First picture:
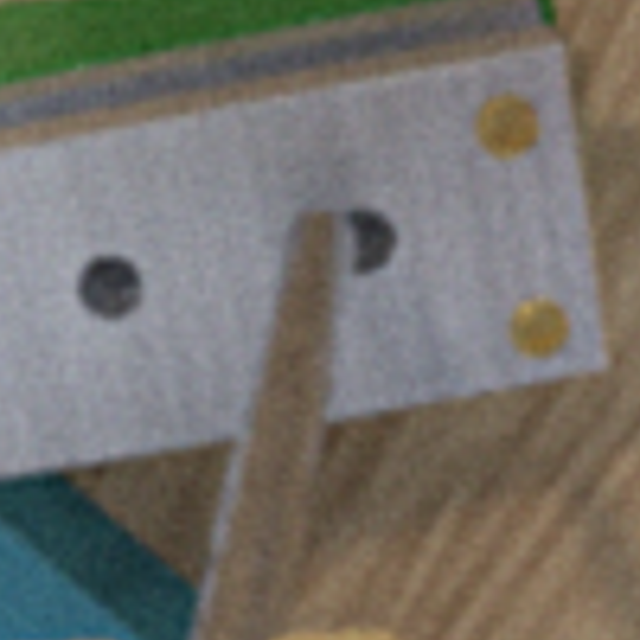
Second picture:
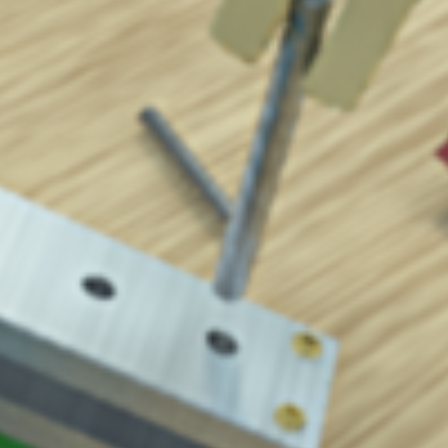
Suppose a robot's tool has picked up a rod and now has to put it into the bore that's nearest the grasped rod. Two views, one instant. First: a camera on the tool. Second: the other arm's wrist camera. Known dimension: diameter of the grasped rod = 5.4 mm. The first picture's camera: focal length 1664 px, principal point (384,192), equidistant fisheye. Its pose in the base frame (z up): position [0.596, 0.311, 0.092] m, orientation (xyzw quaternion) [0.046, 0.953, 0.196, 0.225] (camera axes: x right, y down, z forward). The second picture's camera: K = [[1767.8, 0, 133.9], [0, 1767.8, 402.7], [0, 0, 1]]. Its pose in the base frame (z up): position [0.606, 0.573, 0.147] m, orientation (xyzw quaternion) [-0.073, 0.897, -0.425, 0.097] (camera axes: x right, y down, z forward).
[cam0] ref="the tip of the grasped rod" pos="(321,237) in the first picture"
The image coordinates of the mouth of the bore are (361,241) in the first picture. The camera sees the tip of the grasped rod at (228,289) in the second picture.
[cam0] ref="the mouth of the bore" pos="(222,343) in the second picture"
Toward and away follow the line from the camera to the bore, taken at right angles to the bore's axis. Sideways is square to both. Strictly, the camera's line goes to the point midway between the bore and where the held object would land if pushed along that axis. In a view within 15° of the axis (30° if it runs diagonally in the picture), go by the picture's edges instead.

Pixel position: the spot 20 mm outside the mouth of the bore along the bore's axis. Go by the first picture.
(373,350)

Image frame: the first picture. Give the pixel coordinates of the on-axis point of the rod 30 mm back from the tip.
(265,511)

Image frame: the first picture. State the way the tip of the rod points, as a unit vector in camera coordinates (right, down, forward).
[0.08, -0.54, 0.84]

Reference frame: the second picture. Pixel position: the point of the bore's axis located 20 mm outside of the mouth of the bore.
(275,248)

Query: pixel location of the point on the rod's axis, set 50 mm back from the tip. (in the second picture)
(301,39)

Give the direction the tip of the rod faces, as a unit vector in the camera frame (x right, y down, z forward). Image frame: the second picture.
[-0.15, 0.60, 0.79]

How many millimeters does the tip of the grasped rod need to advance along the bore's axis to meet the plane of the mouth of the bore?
6.9 mm

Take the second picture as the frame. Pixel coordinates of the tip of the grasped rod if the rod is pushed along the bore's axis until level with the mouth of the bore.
(210,321)

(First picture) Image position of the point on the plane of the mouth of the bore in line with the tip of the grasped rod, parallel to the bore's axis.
(319,204)

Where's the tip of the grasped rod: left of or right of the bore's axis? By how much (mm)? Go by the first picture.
left, 3.1 mm

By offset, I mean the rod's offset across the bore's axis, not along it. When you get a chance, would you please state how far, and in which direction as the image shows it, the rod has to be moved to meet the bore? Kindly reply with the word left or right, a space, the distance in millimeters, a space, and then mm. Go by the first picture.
right 3.1 mm

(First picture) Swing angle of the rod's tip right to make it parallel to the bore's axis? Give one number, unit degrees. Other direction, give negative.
-9

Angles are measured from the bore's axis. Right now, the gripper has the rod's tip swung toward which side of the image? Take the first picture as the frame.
Right

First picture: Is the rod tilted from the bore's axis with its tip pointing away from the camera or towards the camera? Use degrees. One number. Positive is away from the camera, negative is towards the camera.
-12

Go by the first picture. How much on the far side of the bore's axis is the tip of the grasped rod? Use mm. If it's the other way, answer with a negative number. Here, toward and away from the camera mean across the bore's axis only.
-3.4

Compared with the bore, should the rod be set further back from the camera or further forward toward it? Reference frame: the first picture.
Further back
